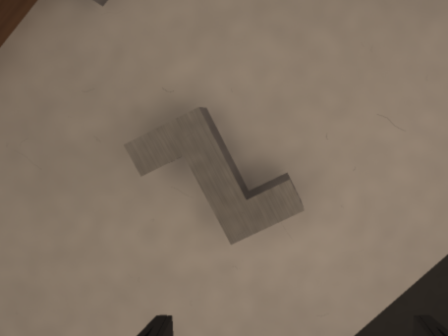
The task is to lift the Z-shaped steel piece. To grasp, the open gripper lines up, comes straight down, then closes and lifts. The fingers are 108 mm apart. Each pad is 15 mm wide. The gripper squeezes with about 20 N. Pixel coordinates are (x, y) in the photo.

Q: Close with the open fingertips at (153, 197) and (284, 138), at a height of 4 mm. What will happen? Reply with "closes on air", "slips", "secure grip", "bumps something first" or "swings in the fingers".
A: secure grip
